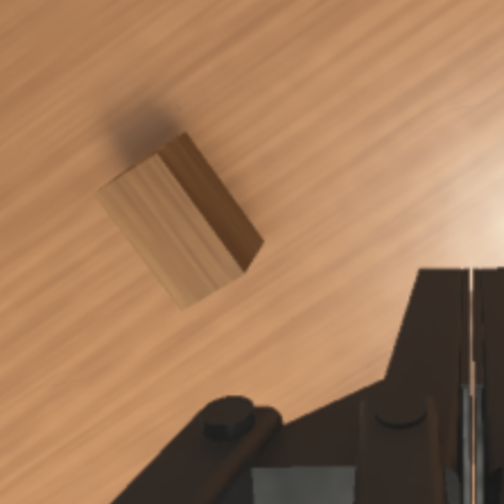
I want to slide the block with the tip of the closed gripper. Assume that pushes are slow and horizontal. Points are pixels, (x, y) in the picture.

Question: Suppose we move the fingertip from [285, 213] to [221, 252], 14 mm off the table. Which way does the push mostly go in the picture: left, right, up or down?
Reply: left

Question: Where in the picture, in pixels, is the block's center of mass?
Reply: [183, 219]

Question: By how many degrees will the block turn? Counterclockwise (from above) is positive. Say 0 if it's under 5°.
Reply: -36
